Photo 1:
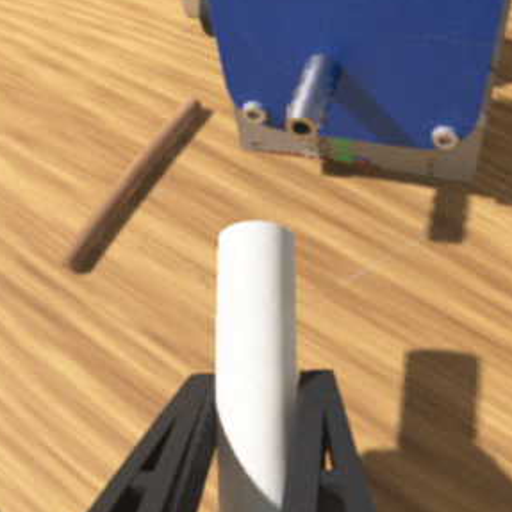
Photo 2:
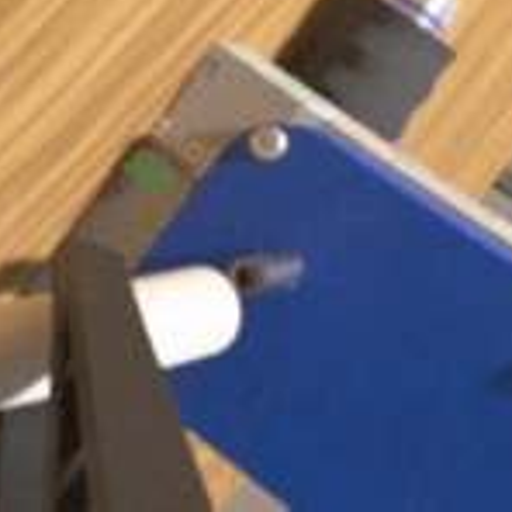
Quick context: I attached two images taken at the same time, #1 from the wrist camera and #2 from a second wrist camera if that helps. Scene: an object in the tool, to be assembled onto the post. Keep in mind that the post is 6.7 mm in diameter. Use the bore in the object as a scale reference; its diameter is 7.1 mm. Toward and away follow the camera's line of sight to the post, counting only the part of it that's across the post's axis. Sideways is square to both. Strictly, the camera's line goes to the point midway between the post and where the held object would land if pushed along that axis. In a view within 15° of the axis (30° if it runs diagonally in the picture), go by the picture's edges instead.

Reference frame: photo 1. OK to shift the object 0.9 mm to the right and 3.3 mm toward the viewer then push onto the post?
No. That move goes the wrong way. Swing the object's back end 16° to the left and 6° toward the viewer, pivoting on its leading end. Shift the object 0.9 mm to the right and 3.3 mm away from the viewer. Then push it straight on.
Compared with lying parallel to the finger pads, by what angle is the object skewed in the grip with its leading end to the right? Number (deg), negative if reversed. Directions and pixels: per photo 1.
-1
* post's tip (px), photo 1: (301, 128)
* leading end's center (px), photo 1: (257, 237)
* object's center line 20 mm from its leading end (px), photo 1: (257, 379)
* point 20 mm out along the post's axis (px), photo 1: (268, 224)
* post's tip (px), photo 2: (246, 276)
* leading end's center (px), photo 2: (201, 310)
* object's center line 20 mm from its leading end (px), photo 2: (84, 337)
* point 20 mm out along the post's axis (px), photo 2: (194, 288)
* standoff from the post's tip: 24.7 mm
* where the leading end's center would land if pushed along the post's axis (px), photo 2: (265, 292)
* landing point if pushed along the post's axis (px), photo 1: (300, 114)
